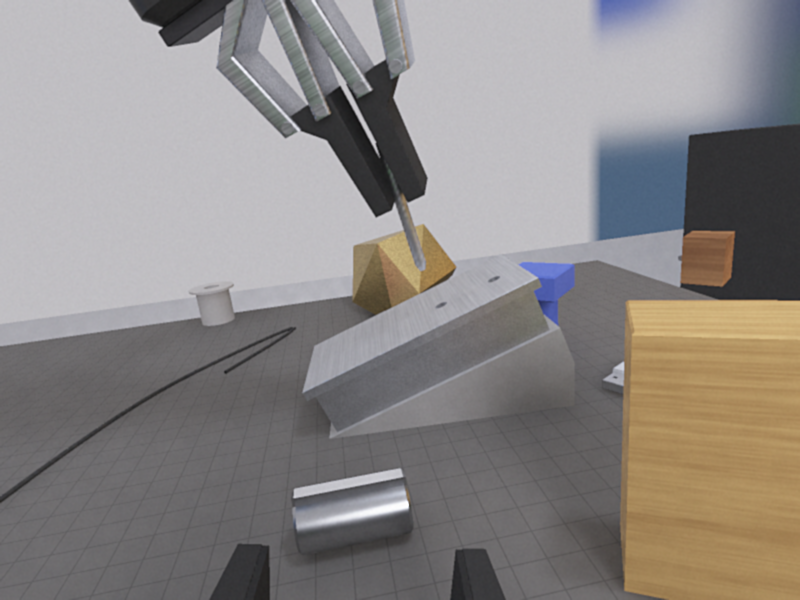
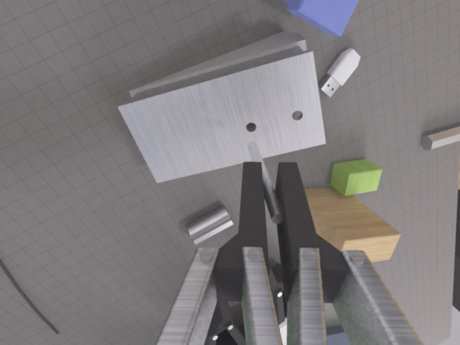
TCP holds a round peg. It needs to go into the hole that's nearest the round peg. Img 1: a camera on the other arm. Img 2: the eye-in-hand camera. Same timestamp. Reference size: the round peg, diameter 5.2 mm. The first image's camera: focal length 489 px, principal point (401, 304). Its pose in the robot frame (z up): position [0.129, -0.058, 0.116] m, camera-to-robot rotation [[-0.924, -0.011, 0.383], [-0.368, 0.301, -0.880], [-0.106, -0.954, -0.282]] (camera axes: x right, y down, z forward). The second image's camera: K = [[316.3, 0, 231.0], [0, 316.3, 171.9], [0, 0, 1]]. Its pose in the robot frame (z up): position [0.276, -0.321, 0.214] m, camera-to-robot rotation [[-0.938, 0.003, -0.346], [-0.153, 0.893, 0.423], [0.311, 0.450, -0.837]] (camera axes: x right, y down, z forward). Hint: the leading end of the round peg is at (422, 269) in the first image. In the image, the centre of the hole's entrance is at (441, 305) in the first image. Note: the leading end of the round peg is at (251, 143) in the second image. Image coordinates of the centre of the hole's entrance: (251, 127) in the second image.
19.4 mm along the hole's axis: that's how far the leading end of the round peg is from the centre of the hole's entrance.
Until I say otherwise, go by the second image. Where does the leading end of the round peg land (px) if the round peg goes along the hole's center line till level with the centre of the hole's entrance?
(250, 127)

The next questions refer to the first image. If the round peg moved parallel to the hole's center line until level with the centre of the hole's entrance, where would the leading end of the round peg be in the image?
(440, 305)

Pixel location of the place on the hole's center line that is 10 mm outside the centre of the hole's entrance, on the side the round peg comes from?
(432, 286)

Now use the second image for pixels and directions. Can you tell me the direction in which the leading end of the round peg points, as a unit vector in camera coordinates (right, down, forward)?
[-0.13, -0.57, 0.81]

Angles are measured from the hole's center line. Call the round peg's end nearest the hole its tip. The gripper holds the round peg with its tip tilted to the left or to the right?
The tip is tilted to the left.

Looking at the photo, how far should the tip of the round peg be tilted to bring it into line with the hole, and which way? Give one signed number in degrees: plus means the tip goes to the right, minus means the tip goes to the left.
8°

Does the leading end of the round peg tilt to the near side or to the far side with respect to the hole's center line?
near side

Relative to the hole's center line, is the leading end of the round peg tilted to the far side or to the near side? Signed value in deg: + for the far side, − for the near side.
-2

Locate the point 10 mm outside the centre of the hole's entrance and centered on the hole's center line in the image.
(251, 135)

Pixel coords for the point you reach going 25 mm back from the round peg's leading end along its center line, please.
(260, 169)

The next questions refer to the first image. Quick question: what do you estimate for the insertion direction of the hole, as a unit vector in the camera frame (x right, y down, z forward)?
[0.44, 0.85, 0.28]

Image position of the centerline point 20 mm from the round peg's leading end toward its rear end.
(409, 228)

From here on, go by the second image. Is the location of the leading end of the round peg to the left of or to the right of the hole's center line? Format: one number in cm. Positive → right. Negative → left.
-0.06

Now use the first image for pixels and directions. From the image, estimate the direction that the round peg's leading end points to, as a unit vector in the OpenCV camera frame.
[0.31, 0.89, 0.35]
